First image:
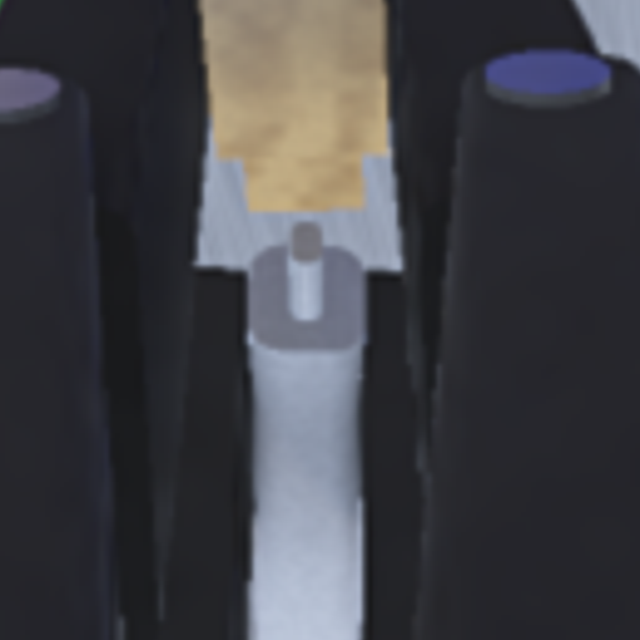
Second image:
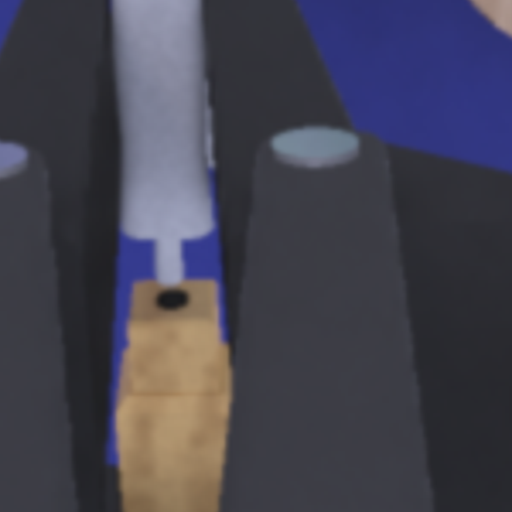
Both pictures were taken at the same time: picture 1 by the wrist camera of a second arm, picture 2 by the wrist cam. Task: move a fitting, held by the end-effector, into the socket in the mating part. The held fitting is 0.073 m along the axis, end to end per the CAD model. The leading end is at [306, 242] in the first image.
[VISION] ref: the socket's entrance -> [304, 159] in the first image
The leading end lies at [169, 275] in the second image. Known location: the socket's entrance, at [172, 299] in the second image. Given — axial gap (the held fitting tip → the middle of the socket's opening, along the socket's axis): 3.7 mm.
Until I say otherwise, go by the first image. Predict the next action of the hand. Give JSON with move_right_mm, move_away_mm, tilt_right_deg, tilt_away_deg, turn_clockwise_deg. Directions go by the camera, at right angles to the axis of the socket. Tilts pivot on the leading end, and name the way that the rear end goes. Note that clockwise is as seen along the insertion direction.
{"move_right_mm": 0.2, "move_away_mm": 3.5, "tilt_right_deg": 2, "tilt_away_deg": 3, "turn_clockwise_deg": 3}

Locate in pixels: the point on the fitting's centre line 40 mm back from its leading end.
[308, 614]

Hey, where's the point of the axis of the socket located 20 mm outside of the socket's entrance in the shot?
[316, 350]

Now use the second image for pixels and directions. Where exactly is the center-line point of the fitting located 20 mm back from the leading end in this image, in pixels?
[159, 45]

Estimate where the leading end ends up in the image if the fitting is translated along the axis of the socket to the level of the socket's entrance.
[172, 317]

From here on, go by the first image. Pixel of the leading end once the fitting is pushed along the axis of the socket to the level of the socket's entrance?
[303, 204]

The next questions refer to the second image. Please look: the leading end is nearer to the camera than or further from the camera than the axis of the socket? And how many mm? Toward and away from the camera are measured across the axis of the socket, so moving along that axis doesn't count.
nearer, 3.5 mm

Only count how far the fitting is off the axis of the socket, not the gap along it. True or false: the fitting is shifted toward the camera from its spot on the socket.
True
